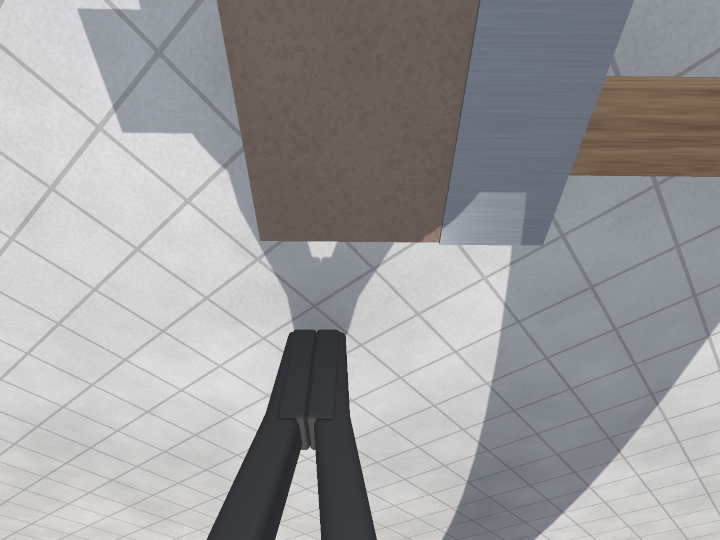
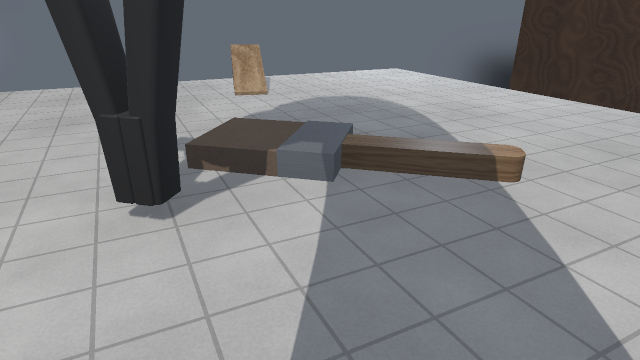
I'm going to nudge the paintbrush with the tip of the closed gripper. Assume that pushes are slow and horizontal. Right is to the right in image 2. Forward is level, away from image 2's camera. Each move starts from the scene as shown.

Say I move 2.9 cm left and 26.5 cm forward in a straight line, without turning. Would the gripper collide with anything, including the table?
Yes

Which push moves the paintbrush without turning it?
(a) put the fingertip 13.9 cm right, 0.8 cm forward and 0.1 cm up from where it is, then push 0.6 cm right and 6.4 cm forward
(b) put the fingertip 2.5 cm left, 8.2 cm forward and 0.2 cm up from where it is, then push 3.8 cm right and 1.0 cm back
(b)

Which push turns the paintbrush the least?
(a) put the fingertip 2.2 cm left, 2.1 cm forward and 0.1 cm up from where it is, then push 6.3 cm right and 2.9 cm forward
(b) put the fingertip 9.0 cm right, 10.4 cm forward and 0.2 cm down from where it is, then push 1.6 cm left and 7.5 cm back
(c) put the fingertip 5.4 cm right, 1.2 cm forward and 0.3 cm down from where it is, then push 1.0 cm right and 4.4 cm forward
(c)
